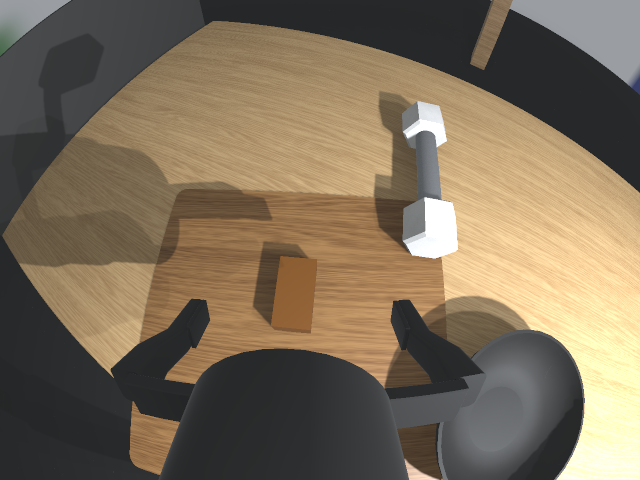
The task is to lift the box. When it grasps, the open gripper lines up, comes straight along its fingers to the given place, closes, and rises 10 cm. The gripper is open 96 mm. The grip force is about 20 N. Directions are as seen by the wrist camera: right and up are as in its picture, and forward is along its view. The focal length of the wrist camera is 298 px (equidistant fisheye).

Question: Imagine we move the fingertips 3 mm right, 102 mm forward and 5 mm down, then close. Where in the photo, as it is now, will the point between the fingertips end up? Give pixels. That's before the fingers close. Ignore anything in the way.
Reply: (310, 289)

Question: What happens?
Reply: It's held firmly, and lifts cleanly.
